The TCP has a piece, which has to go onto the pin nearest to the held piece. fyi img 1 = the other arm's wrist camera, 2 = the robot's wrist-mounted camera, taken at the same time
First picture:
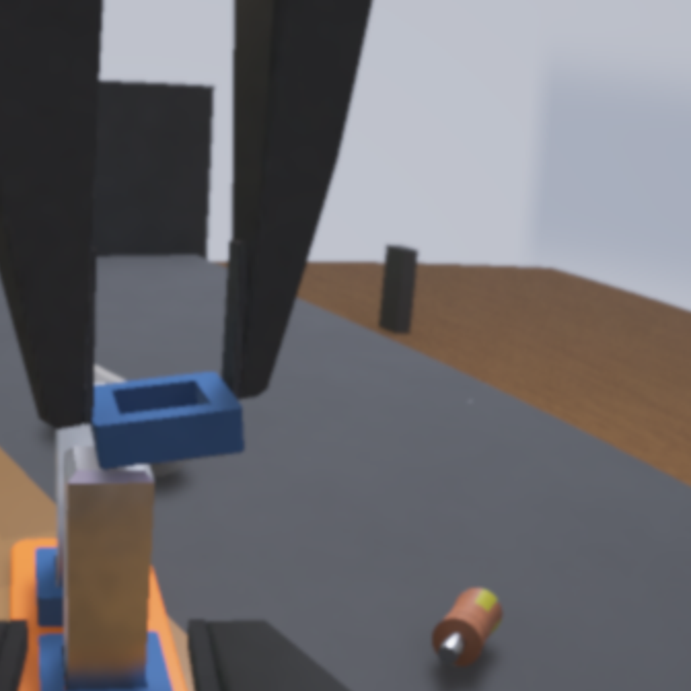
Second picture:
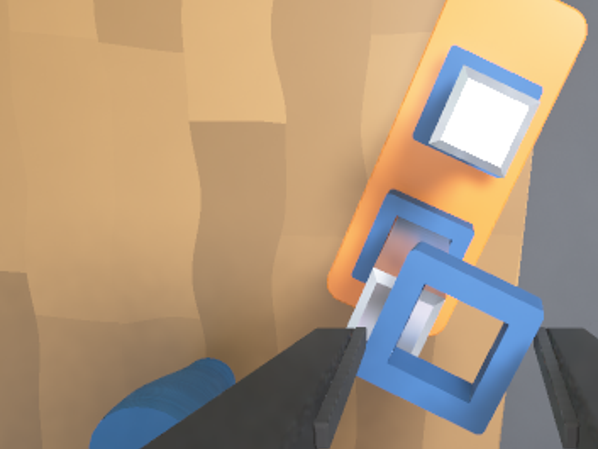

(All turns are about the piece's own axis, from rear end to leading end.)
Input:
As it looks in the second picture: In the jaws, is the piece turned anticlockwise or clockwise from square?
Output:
Clockwise
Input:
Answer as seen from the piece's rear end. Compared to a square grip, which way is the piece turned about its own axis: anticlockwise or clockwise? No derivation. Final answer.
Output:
Clockwise
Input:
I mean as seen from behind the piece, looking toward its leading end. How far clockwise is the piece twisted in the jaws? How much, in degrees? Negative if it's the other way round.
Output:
25
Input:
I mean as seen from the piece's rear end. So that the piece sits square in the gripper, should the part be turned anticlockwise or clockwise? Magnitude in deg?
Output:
Anticlockwise, 25°
